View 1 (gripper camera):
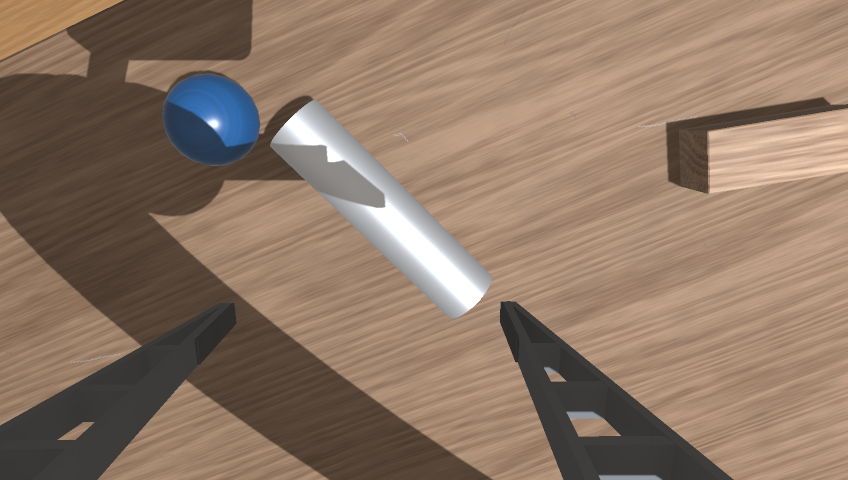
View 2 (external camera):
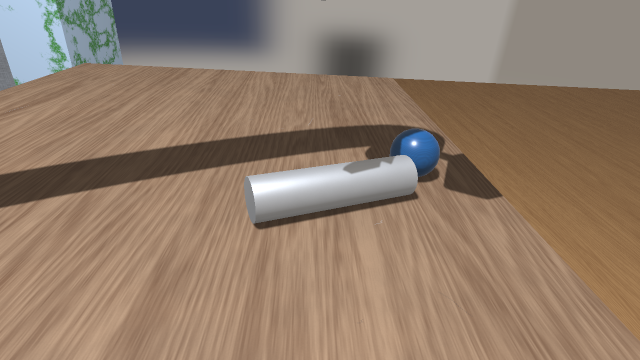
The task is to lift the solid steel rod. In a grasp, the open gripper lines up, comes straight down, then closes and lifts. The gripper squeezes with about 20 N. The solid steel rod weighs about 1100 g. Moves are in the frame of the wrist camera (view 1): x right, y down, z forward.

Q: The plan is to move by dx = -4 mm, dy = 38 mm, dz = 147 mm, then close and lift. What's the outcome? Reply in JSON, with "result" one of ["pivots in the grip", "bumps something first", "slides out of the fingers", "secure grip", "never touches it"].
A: {"result": "never touches it"}
